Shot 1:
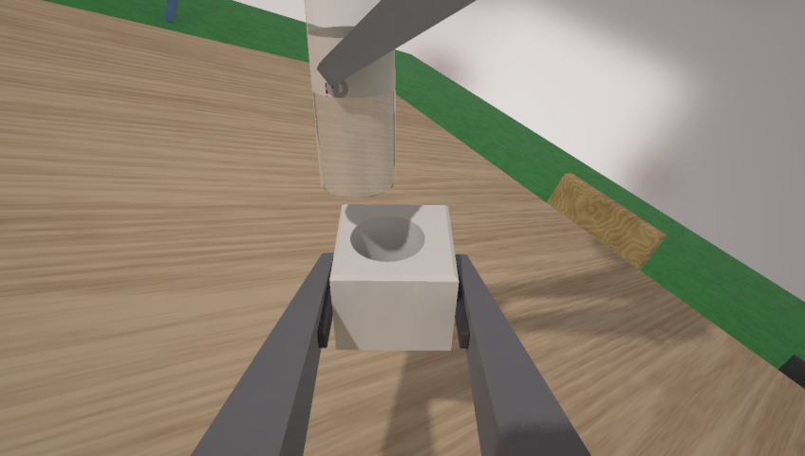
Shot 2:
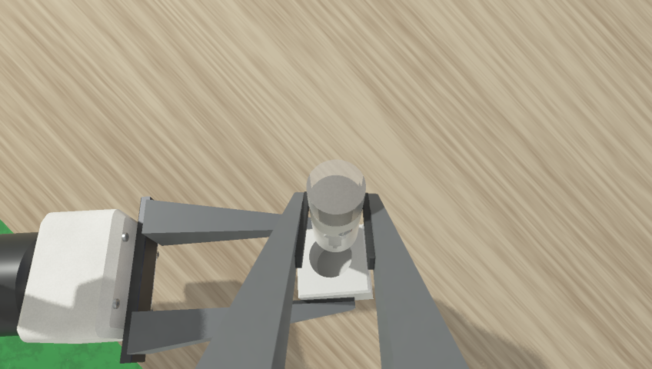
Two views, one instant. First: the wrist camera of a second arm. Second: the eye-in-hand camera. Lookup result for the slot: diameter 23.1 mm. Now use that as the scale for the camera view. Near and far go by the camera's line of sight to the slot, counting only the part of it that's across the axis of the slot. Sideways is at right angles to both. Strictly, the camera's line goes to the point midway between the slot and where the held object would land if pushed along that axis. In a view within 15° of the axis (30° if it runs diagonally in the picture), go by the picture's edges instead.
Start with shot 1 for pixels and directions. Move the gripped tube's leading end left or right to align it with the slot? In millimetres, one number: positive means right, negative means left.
8.5
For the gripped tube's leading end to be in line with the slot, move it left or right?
Right
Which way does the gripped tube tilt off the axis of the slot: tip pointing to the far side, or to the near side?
Near side
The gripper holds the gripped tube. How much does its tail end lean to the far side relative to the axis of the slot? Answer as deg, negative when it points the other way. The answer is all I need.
8
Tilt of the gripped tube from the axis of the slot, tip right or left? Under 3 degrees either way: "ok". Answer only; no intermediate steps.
ok
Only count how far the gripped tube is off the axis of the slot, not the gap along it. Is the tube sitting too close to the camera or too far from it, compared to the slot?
Too far
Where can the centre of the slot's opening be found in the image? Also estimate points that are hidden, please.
(387, 237)
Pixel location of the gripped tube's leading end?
(358, 183)
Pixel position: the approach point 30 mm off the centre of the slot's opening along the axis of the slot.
(387, 150)
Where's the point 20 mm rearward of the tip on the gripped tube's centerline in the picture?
(355, 118)
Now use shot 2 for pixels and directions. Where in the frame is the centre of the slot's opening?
(330, 255)
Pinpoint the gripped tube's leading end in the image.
(335, 230)
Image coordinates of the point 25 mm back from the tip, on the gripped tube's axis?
(335, 214)
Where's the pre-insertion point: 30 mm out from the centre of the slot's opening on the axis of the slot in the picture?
(321, 242)
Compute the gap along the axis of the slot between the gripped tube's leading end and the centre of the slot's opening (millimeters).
16.0 mm
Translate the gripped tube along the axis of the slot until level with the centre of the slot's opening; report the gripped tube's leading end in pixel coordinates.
(339, 238)
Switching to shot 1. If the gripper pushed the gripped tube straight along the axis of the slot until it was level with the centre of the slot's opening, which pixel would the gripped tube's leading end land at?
(360, 226)
